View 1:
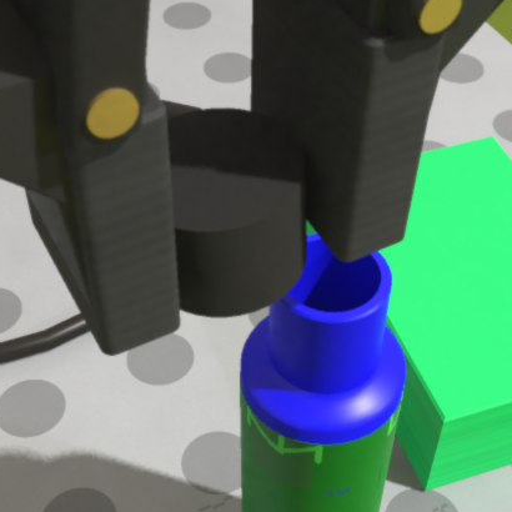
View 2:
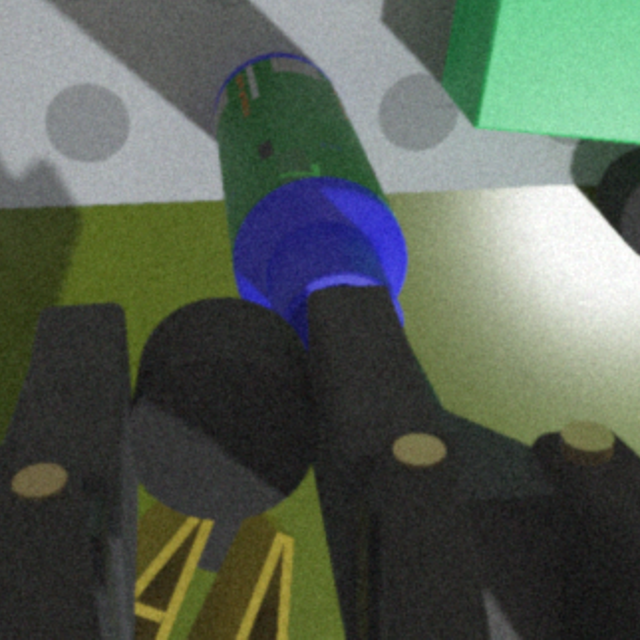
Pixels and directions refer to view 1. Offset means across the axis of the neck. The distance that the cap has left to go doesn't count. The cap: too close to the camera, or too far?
Too close

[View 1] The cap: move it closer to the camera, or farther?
Farther

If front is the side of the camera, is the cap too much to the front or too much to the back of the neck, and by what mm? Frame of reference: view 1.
Too much to the front, 7 mm.

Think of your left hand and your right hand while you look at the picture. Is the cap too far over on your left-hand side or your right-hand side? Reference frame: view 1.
It's too far over on the left-hand side.

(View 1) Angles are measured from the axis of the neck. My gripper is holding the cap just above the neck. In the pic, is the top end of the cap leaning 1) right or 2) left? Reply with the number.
2
